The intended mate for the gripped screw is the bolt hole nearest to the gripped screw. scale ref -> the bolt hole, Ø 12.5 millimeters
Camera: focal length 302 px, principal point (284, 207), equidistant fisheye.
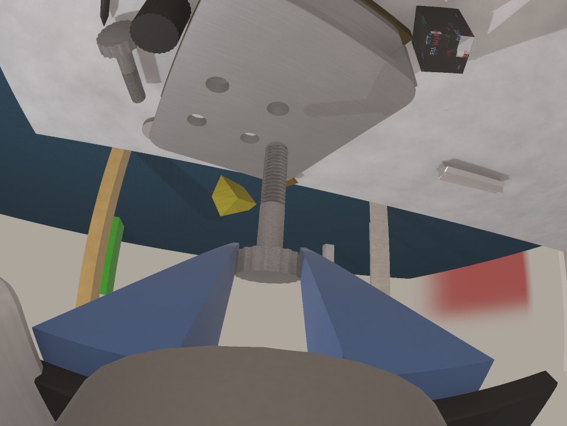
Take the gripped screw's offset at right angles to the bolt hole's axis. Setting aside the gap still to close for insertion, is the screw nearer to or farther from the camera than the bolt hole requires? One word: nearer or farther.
farther
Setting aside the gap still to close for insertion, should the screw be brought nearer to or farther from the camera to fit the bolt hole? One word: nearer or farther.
nearer
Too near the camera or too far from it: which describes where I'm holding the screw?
Too far from it.
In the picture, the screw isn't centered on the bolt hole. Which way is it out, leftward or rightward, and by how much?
Rightward, 1.2 mm
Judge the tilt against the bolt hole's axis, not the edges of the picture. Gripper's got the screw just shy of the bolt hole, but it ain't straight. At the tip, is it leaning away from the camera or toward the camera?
Away
